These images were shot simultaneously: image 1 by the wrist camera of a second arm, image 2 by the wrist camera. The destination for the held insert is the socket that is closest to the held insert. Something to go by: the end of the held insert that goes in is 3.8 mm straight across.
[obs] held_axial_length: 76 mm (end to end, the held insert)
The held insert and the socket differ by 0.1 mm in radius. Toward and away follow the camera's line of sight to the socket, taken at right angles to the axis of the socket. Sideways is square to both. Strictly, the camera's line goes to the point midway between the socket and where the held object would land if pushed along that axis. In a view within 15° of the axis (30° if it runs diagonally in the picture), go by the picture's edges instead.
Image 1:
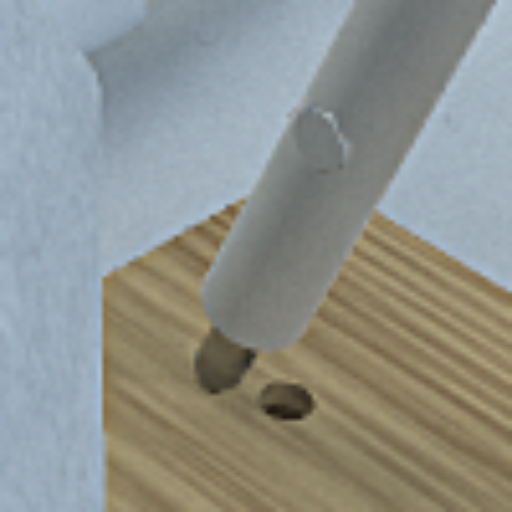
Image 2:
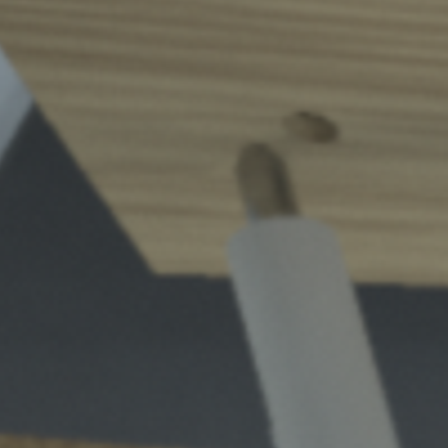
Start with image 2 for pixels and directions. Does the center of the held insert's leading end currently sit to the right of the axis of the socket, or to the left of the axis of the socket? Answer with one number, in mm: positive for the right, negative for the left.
-3
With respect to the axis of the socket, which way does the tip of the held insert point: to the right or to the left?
left
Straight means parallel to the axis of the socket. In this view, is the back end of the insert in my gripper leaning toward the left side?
No
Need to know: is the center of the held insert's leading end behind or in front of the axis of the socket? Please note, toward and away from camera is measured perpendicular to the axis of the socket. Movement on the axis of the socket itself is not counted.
behind
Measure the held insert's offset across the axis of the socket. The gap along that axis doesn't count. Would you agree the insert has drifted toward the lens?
No
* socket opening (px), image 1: (286, 400)
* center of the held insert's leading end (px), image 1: (211, 381)
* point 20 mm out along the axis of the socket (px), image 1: (330, 156)
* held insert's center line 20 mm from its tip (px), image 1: (319, 187)
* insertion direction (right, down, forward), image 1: [-0.17, 0.92, 0.36]
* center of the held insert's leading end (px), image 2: (256, 151)
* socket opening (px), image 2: (310, 127)
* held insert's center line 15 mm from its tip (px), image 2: (305, 326)
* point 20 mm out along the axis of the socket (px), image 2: (290, 376)
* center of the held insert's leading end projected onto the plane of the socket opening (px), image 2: (256, 145)
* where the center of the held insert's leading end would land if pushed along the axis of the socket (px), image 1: (210, 386)
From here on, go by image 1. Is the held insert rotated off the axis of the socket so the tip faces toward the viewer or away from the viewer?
away
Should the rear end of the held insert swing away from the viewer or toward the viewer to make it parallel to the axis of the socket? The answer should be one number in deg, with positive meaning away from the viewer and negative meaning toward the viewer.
+10
